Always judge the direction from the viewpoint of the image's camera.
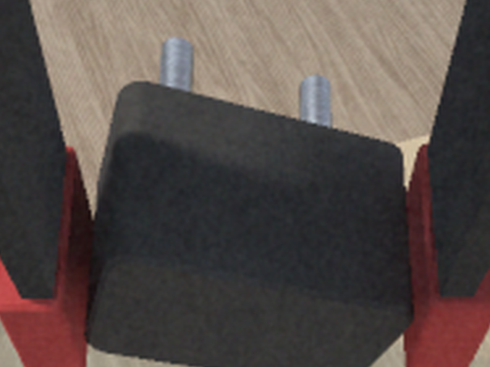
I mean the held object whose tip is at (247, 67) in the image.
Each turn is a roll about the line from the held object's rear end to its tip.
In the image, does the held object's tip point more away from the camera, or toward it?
away
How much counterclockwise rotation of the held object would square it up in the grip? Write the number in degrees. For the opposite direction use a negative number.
18
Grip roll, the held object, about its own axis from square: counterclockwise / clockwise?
clockwise
